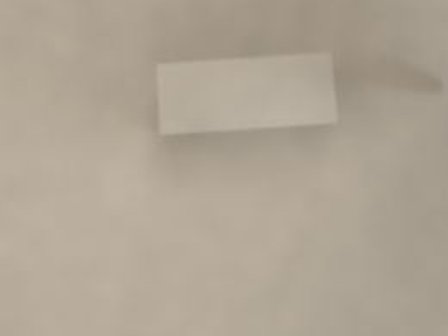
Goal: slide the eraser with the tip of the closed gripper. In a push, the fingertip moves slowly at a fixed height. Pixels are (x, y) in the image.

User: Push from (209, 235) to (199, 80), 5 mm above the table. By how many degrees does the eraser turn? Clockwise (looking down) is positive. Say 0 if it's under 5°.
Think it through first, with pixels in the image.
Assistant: In the image, it goes mostly up.
The center of mass is at (245, 94).
The push's line passes left of the center of mass.
Pushing up, left of the center of mass, turns it clockwise.
Answer: 33
